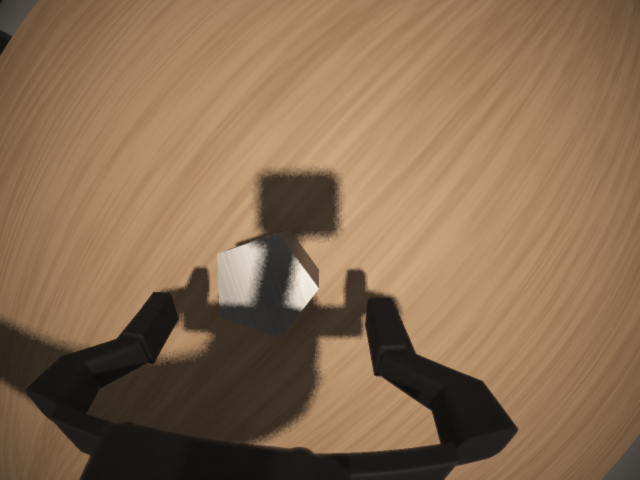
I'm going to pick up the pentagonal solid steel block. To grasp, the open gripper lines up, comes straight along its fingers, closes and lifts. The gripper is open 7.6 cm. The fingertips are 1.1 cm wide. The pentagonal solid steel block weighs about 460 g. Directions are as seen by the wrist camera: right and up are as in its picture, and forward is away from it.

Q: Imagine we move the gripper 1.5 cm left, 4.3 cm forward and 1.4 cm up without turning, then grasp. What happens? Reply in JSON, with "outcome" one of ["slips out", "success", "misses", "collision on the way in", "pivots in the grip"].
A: {"outcome": "success"}

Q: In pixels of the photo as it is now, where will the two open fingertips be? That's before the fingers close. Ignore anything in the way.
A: (184, 263) and (324, 265)

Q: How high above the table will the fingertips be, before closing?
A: 1.3 cm
